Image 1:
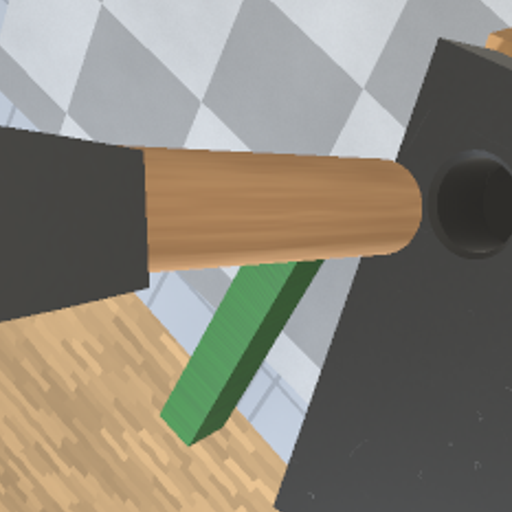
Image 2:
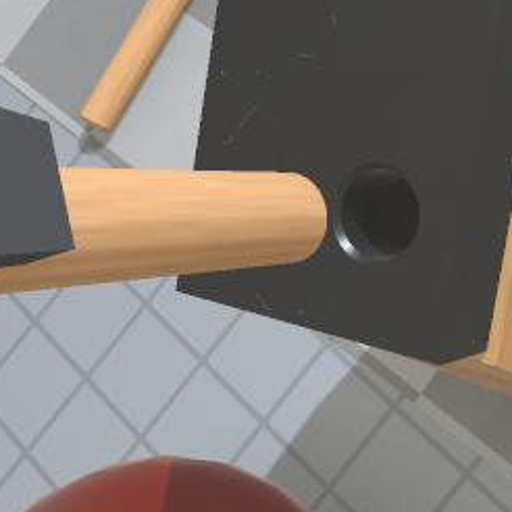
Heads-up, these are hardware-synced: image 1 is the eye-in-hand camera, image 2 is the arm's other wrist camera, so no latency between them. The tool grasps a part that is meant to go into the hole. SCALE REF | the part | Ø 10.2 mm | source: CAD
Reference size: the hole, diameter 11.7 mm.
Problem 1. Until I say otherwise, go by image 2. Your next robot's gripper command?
It's lined up and straight, so push it straight in.
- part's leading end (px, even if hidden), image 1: (387,206)
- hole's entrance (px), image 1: (474,204)
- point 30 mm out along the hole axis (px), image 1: (313,208)
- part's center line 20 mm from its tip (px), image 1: (256,208)
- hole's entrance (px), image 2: (376,214)
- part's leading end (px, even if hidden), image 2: (293,217)
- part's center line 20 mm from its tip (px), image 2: (170,222)
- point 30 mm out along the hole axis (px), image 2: (223,220)
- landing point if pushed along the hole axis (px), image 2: (376,214)
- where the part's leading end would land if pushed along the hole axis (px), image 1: (474,204)
